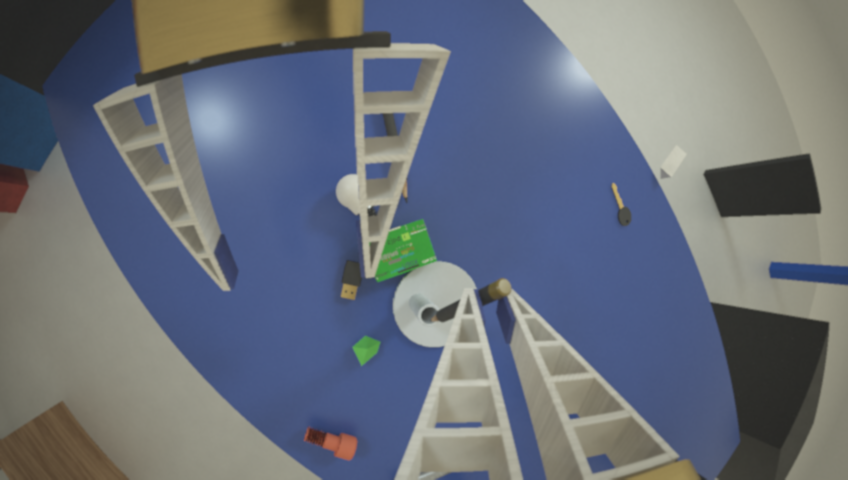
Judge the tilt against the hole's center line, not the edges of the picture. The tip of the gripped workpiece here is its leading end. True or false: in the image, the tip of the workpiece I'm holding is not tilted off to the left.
False
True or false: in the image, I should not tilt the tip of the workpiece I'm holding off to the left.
True
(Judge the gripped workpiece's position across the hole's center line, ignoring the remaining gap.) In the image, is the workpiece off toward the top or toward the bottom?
Bottom
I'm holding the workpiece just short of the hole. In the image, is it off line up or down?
down
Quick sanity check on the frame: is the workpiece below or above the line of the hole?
Below
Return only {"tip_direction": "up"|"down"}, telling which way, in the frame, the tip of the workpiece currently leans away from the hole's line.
{"tip_direction": "down"}
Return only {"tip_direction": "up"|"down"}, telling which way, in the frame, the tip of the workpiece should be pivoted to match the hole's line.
{"tip_direction": "up"}
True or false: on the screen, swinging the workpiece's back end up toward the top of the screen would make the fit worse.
True
